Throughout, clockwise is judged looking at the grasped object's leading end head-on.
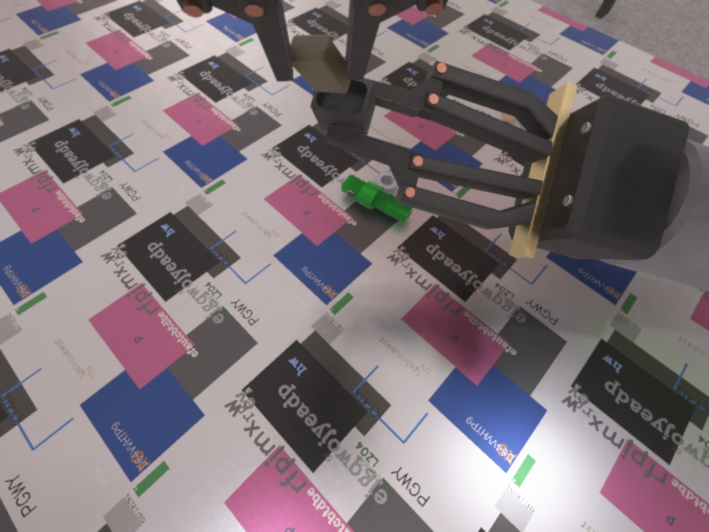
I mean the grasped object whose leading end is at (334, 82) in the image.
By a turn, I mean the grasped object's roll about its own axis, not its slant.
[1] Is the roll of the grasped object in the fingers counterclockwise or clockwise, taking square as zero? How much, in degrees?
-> counterclockwise, 21°

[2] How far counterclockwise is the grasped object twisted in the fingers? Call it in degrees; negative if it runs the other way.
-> +21
